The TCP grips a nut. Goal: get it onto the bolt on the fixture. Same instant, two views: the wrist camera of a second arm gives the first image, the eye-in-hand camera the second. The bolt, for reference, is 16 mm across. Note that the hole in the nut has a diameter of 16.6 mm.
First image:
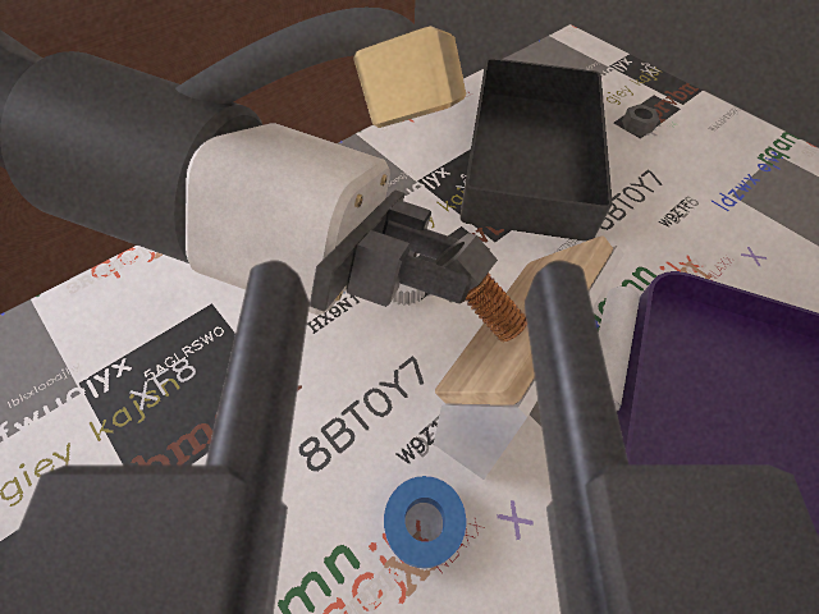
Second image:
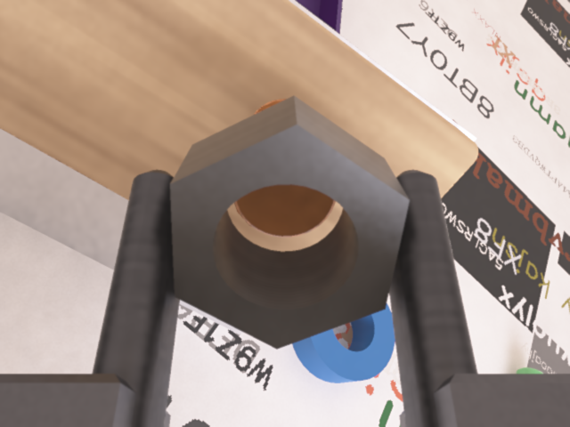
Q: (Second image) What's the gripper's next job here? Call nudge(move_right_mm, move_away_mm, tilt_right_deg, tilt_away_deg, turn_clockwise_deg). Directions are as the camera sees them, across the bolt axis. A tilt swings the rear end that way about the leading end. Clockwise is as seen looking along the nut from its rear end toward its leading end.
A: nudge(0.0, 0.0, 0, 0, 0)
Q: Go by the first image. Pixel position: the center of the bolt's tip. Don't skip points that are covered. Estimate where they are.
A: (473, 283)
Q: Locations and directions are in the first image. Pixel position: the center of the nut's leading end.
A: (469, 279)
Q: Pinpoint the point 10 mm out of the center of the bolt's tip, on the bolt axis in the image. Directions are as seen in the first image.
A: (458, 266)
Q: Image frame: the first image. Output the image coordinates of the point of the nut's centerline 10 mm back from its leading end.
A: (454, 261)
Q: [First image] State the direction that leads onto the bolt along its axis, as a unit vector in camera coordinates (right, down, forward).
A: [0.66, 0.72, 0.22]
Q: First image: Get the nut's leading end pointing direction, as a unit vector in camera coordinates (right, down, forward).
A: [0.66, 0.72, 0.23]
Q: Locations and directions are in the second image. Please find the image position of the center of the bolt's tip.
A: (285, 193)
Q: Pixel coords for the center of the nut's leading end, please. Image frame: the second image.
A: (285, 200)
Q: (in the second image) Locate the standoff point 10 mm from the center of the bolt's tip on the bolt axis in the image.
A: (285, 225)
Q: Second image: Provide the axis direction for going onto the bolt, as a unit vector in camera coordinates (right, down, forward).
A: [0.00, -0.45, 0.89]
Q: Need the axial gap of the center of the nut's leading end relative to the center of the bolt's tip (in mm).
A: 2.5 mm
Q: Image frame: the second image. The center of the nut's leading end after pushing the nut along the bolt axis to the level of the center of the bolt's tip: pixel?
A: (285, 193)
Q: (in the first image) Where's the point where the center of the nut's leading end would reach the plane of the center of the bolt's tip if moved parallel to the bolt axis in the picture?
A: (473, 283)
